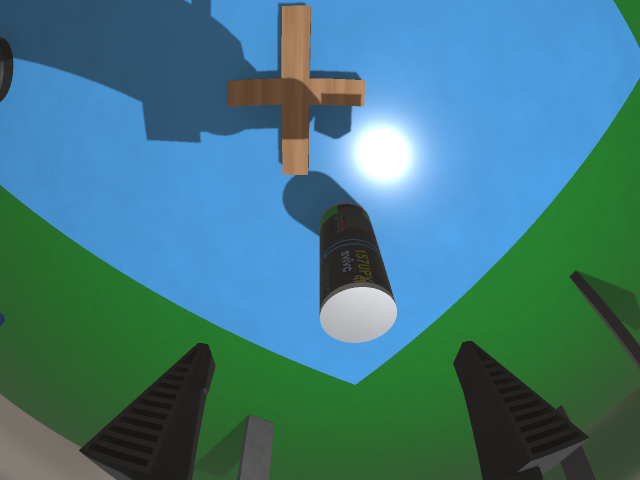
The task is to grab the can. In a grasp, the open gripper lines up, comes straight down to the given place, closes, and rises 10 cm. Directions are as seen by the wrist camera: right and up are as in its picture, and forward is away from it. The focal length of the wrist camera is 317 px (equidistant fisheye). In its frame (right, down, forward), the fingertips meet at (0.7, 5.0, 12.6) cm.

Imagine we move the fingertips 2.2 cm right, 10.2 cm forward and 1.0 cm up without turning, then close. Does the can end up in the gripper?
Yes
